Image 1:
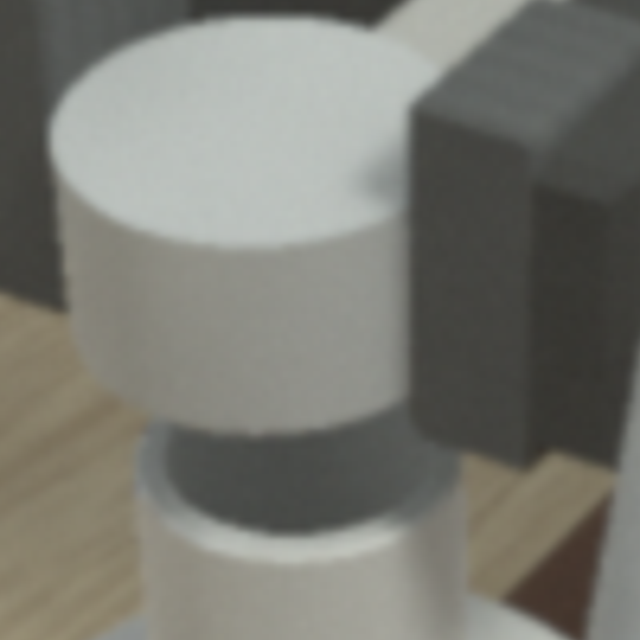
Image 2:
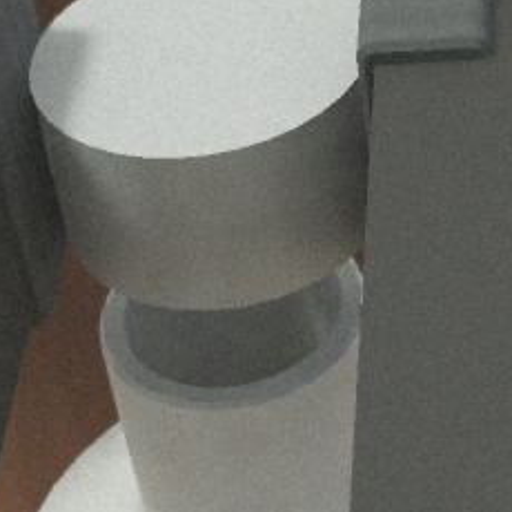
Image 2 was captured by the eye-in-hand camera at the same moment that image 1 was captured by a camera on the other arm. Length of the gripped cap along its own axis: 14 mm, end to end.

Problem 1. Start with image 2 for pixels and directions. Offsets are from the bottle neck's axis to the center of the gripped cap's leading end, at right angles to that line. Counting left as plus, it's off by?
-1.3 mm
